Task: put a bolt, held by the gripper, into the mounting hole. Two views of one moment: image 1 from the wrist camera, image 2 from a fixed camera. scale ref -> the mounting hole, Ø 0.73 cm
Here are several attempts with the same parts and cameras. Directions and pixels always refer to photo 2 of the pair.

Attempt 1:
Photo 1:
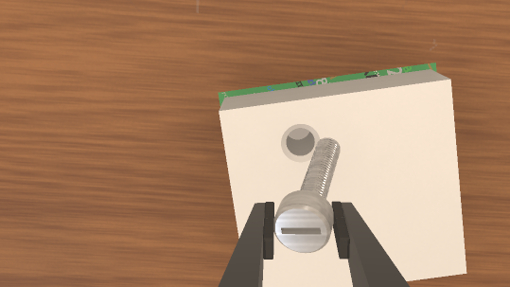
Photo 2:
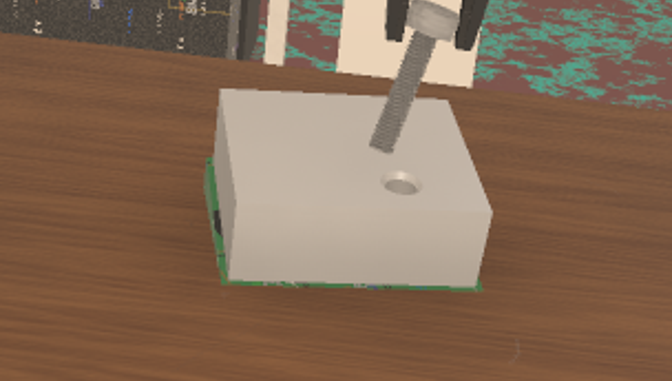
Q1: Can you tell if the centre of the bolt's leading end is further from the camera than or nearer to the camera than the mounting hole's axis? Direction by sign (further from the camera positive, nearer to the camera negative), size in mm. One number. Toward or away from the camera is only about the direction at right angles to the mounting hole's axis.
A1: -2

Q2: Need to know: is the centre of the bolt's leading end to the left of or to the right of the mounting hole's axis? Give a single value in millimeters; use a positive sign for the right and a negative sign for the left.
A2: -6

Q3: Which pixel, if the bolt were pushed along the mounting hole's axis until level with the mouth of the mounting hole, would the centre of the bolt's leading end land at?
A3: (374, 182)

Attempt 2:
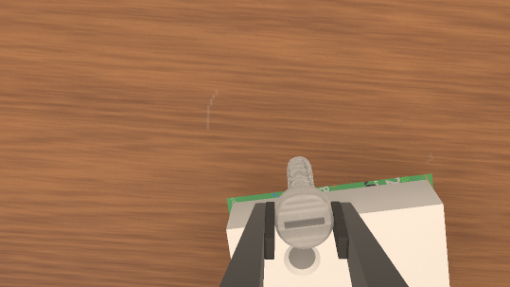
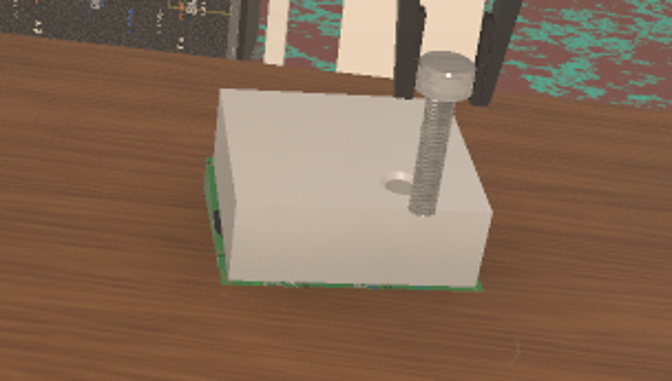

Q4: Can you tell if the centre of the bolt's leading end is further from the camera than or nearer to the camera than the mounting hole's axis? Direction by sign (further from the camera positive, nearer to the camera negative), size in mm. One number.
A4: -29

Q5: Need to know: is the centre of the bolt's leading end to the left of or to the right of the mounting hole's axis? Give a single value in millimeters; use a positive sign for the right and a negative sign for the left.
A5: 5

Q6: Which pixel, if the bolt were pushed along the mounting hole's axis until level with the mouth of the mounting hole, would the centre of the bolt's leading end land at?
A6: (412, 255)

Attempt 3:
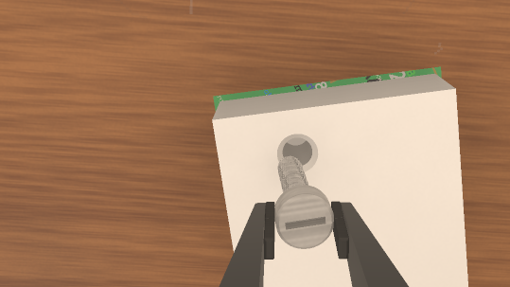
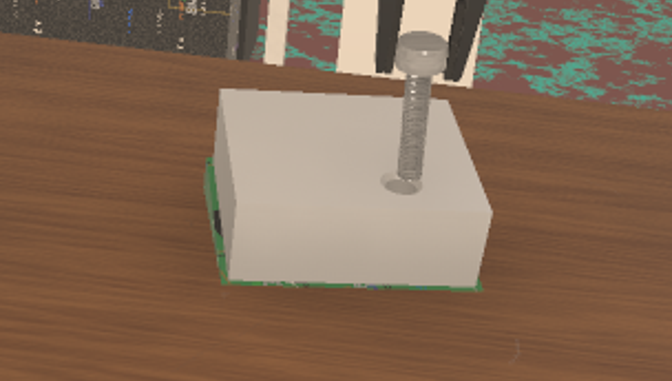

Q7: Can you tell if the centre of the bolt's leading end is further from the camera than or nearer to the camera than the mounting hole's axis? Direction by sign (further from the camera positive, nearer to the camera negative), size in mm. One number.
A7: 4

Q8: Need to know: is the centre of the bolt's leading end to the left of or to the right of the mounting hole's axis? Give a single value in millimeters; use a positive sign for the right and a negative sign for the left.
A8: 1

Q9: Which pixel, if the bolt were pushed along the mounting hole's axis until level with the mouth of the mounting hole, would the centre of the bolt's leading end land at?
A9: (409, 176)

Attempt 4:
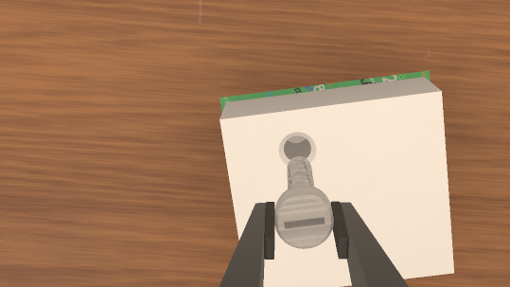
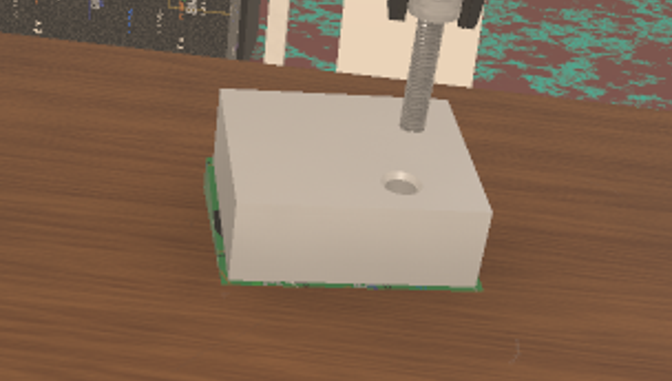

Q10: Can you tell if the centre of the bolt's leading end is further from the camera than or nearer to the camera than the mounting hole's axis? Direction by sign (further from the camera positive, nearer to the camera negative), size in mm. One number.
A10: 0

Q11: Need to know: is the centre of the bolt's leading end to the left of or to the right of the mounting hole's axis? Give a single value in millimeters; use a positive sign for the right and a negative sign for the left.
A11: 0

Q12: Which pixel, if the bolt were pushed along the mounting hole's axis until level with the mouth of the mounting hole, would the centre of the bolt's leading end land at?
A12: (401, 183)
